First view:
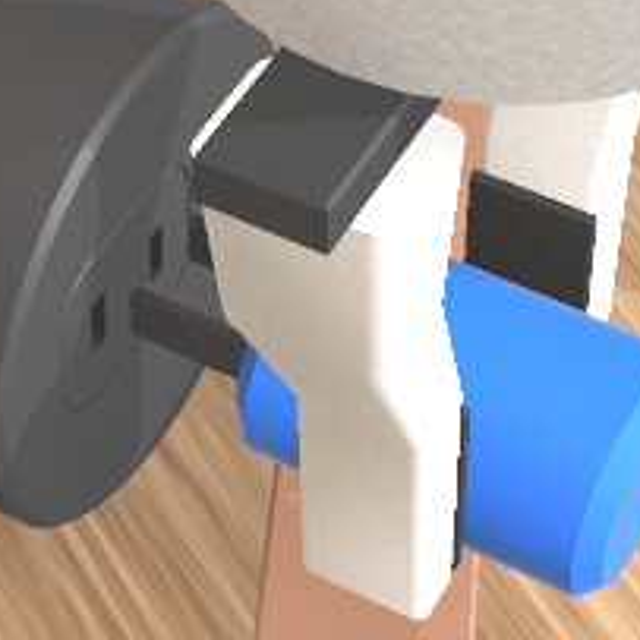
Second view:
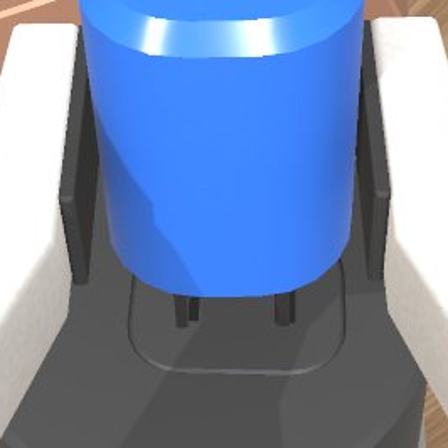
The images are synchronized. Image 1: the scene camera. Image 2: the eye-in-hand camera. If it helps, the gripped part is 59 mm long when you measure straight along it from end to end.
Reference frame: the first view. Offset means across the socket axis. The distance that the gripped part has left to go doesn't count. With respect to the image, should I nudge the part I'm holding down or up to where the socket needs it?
down

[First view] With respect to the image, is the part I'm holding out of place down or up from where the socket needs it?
up

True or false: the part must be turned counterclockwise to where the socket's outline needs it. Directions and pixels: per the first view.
False

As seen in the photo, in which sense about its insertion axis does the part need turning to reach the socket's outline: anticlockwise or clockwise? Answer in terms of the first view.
clockwise

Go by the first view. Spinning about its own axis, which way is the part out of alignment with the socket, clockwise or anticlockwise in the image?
It's out anticlockwise.

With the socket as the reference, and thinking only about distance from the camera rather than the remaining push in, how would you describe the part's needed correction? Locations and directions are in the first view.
Further from the camera

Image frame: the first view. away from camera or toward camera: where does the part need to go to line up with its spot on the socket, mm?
away from camera, 3.2 mm

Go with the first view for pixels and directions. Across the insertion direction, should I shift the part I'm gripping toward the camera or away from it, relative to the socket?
I should shift it away from the camera.
